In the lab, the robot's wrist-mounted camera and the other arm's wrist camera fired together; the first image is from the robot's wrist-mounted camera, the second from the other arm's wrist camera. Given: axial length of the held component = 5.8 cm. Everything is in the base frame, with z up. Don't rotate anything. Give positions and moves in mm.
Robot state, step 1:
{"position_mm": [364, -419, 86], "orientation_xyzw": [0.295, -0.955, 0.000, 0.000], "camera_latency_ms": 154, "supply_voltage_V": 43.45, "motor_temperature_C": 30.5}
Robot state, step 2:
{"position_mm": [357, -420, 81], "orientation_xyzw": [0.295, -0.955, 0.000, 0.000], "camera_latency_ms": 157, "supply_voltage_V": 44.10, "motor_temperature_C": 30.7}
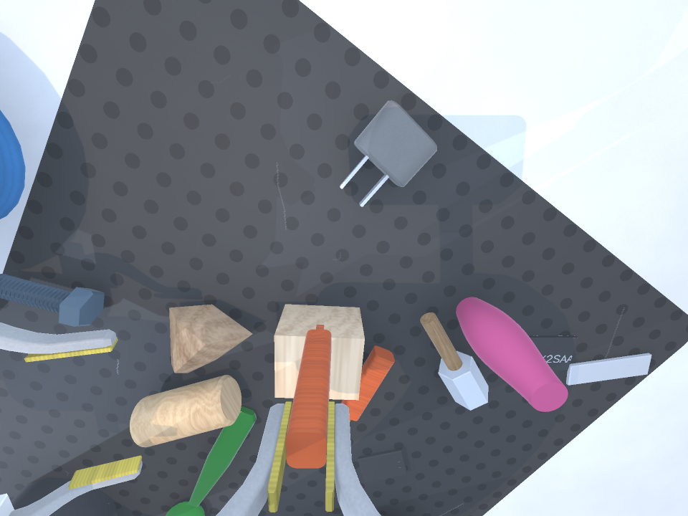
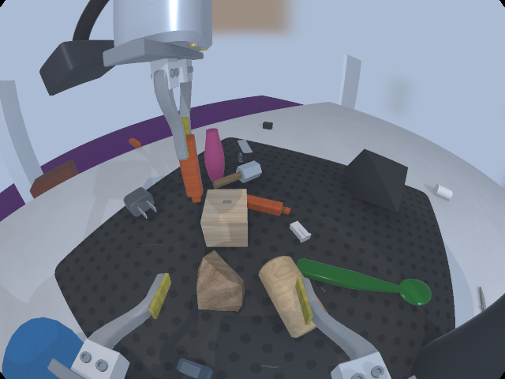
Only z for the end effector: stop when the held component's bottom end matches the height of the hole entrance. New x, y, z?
[357, -420, 77]

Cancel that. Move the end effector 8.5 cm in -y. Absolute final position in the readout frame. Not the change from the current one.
[357, -505, 81]

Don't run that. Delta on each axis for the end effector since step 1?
[-7, -1, -5]
